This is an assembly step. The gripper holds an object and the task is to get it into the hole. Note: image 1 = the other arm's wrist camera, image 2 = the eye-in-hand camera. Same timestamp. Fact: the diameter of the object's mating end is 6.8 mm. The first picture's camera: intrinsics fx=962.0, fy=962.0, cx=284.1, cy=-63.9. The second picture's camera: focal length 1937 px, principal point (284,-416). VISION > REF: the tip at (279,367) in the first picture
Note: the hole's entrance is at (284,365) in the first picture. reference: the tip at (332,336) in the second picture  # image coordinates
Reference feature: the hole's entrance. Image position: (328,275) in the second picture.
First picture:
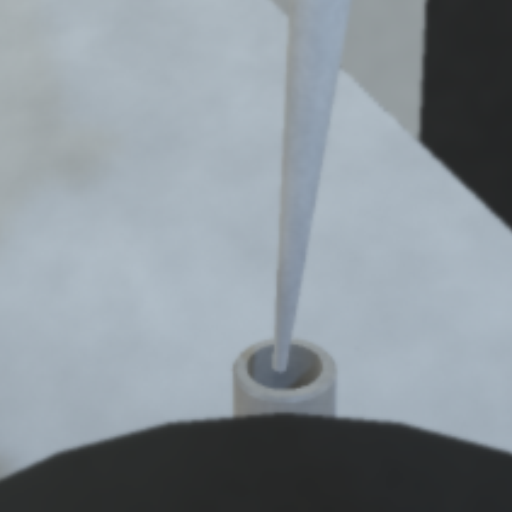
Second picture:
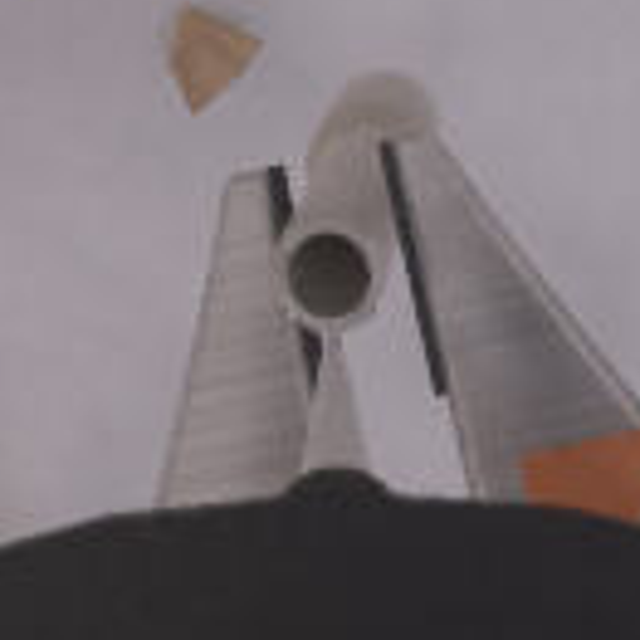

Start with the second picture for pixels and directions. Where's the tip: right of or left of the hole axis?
right

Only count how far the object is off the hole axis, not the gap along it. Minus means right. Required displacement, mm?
2 mm

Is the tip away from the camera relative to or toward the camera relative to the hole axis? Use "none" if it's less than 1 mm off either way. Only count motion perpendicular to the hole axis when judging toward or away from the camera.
away

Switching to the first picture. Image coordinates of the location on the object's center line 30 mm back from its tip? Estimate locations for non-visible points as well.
(310,90)

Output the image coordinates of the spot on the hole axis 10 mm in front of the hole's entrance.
(284,279)

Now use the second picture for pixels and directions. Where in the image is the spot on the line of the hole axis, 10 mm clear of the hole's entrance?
(317,303)

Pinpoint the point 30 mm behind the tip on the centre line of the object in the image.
(335,448)

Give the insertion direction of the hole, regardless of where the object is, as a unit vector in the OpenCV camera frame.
[0.12, 0.09, 0.99]

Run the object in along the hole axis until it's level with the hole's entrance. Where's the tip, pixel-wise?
(335,327)

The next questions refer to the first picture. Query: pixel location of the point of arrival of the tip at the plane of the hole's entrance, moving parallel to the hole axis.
(279,394)

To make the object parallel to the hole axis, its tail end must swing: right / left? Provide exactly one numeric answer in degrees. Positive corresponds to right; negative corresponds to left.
-5.6

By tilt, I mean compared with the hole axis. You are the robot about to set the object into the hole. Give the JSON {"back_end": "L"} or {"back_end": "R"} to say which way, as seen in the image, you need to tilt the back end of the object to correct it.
{"back_end": "L"}
